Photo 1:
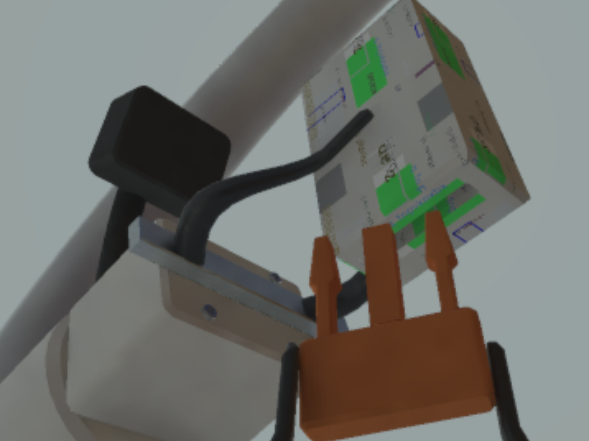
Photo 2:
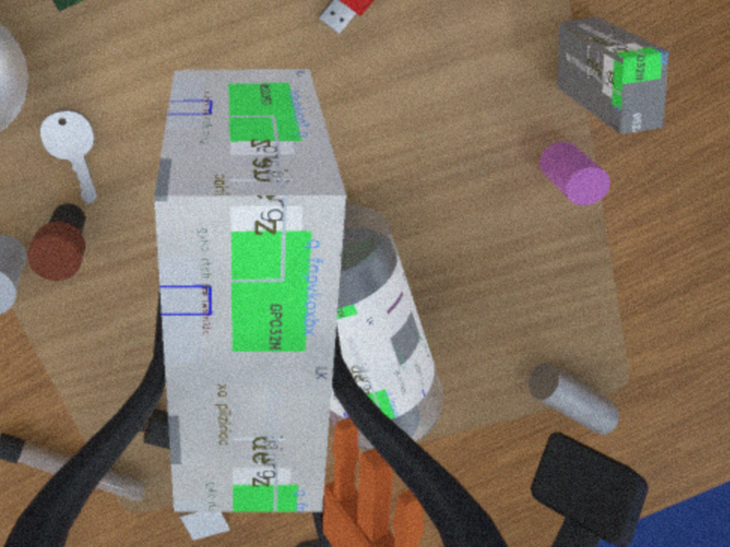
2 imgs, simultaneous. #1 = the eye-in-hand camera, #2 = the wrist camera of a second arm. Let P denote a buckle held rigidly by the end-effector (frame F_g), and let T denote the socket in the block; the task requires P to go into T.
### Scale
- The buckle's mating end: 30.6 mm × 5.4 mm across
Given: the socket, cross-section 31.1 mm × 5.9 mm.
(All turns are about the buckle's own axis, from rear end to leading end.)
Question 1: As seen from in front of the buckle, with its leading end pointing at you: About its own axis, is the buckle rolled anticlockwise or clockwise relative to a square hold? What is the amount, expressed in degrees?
14° clockwise

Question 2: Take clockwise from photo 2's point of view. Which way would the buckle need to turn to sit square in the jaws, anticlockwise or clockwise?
Anticlockwise

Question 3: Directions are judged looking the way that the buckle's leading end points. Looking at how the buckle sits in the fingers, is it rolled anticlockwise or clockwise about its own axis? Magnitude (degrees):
14° anticlockwise

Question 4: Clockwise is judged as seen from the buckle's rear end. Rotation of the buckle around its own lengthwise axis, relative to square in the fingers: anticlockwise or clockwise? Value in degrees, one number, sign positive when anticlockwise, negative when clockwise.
14
